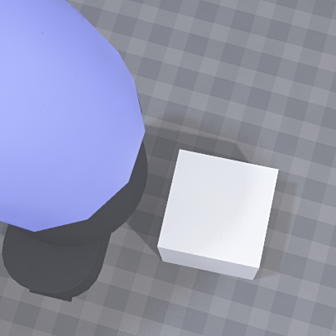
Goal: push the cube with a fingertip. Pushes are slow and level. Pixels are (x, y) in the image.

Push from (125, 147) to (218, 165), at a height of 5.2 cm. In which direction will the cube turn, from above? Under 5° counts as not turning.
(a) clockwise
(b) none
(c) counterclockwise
a
